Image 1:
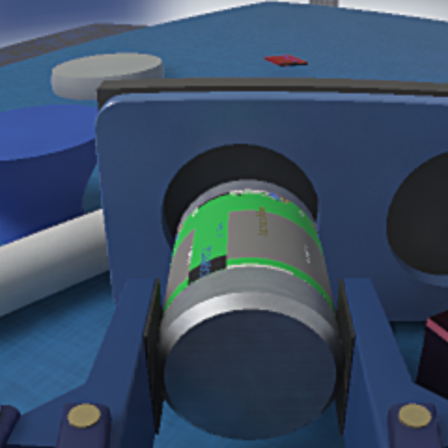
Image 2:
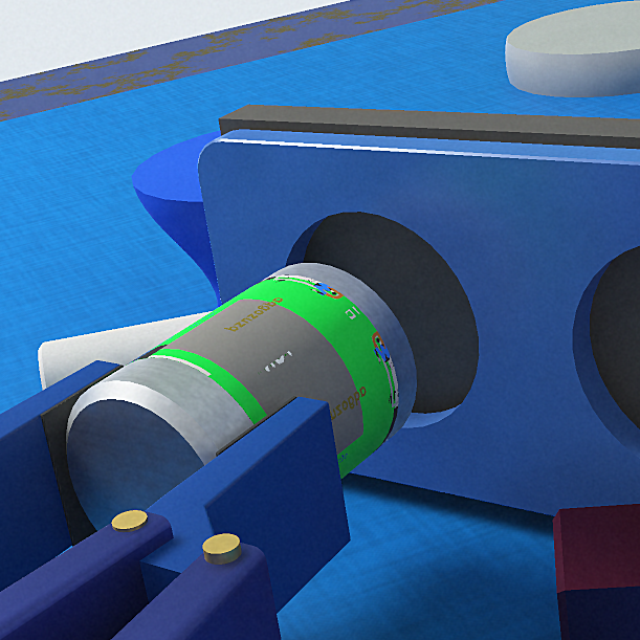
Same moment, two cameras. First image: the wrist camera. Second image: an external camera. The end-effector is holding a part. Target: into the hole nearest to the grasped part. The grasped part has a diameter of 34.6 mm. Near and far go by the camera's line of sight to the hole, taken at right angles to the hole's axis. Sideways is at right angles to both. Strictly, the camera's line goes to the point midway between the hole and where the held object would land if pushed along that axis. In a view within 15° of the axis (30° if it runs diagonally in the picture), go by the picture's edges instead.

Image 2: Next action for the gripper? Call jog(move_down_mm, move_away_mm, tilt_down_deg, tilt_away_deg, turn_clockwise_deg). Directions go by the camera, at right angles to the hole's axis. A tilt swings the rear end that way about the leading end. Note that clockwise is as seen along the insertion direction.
jog(-0.2, 2.1, 0, 1, 0)
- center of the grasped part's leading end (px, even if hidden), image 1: x=247, y=242
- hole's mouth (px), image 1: x=240, y=219
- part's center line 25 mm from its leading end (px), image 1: x=248, y=298
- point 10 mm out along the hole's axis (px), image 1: x=240, y=236
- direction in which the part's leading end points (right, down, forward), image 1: [-0.01, -0.52, 0.85]
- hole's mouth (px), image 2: x=376, y=322
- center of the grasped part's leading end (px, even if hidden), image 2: x=337, y=351
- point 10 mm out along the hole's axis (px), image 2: x=345, y=344
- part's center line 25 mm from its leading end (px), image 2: x=250, y=414
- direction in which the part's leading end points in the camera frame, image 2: [0.58, -0.40, 0.71]
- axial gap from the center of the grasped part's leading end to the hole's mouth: 15 mm
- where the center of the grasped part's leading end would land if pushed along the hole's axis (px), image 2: x=384, y=318
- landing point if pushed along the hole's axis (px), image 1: x=247, y=215
